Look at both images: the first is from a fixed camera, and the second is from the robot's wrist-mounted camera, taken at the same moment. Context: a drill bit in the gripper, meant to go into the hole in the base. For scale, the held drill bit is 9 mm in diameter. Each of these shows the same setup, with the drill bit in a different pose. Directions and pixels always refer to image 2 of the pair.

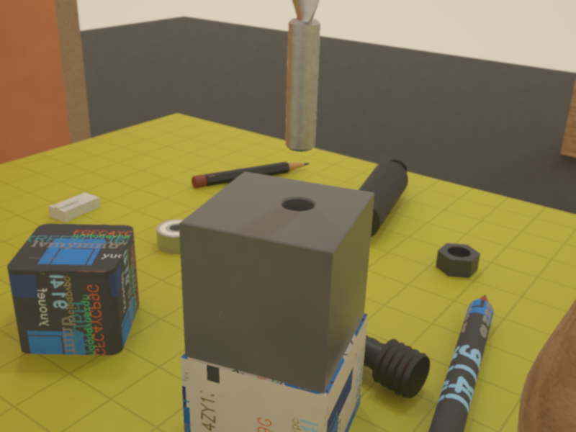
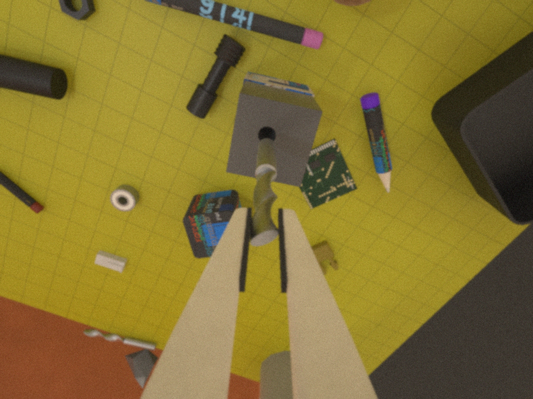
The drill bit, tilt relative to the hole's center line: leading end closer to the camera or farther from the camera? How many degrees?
0°
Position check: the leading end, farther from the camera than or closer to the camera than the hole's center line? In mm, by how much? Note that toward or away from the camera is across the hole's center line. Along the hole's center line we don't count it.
0.0 mm
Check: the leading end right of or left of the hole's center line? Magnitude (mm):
0.0 mm

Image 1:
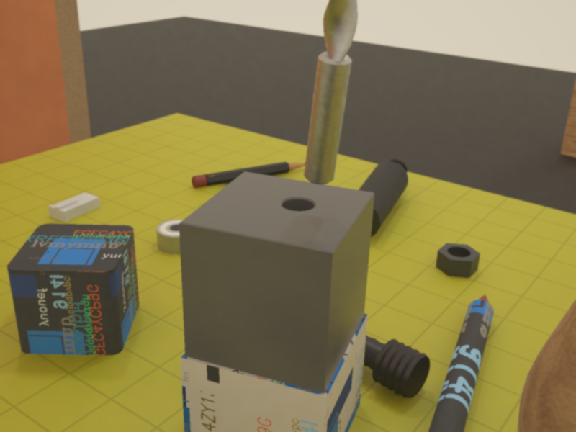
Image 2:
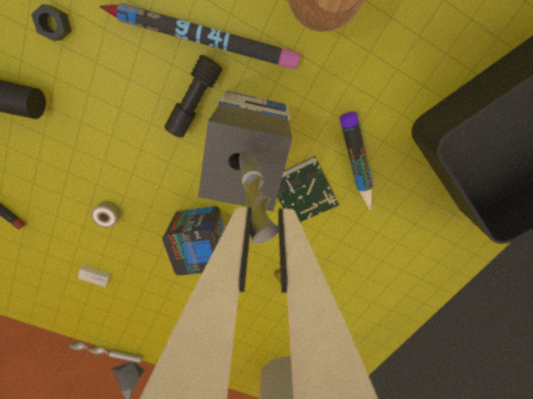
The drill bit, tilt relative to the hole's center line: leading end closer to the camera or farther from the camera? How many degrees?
farther, 7°
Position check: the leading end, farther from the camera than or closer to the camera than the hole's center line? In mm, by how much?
closer, 7.9 mm
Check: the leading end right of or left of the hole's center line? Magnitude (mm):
right, 4.9 mm

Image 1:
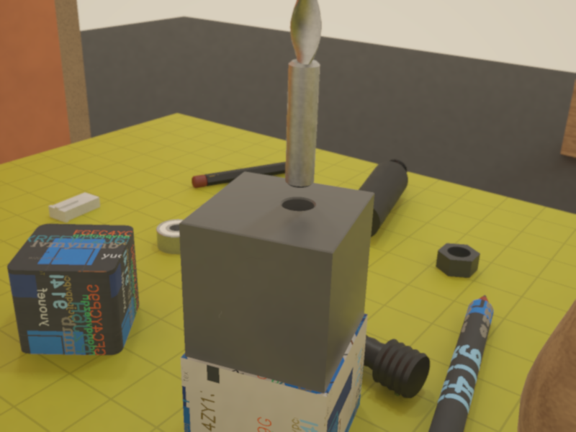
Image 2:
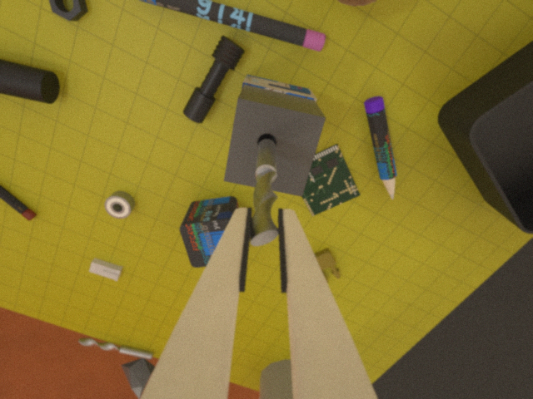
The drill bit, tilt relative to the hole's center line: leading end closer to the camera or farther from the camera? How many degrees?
0°
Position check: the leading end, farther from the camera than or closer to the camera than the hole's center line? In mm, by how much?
closer, 0.2 mm
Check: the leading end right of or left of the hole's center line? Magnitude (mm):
0.0 mm
